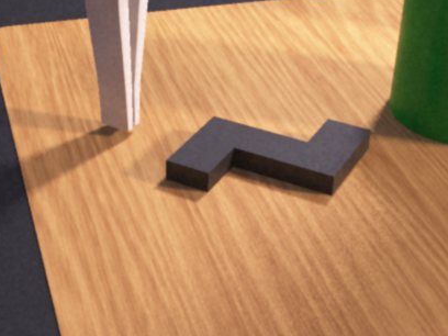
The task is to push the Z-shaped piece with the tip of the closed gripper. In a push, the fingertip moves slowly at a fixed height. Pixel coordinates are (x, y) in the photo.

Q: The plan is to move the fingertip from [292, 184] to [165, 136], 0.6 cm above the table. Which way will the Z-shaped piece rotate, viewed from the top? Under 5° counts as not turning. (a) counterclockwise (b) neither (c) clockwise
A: c
